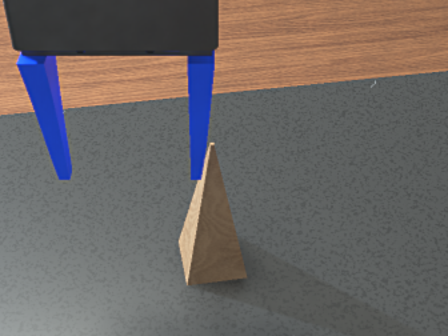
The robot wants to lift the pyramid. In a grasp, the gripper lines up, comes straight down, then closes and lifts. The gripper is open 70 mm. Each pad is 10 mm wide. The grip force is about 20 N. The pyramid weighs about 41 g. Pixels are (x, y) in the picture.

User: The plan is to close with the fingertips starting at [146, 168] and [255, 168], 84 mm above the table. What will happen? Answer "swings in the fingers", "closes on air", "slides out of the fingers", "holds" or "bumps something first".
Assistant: holds
